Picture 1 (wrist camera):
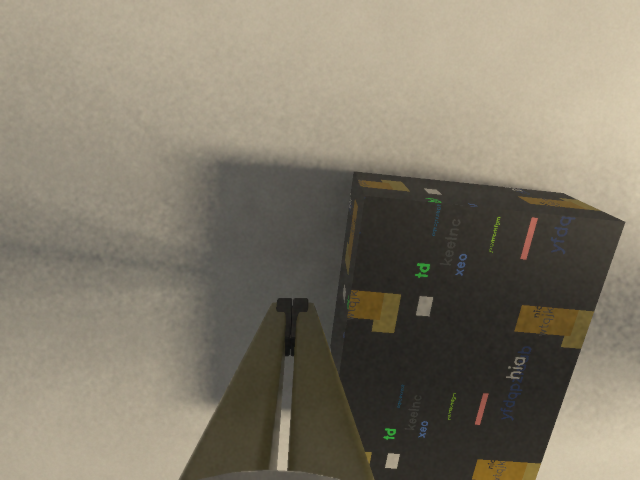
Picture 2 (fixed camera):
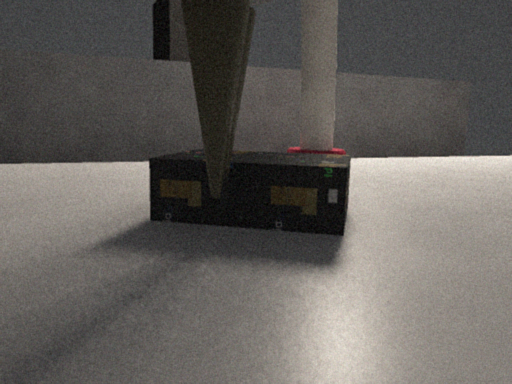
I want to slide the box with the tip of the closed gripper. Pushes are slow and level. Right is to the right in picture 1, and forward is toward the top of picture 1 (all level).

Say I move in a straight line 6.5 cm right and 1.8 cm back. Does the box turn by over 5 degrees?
No.

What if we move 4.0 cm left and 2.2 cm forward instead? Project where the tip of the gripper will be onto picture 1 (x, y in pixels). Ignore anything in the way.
(188, 256)

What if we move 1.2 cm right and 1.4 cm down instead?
(322, 289)
